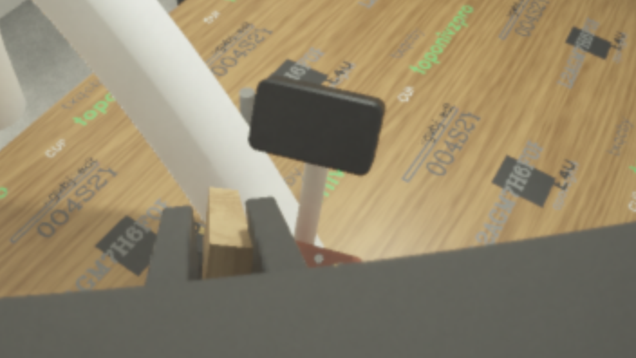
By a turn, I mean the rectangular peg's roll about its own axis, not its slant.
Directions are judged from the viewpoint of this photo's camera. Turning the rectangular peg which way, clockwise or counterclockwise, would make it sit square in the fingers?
Counterclockwise
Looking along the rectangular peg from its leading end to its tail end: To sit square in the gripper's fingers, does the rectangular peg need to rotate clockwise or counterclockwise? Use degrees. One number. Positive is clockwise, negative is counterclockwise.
12
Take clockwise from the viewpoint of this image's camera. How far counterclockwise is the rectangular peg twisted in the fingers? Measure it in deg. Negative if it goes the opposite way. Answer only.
-12
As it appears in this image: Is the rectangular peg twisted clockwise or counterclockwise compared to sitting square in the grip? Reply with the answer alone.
Clockwise
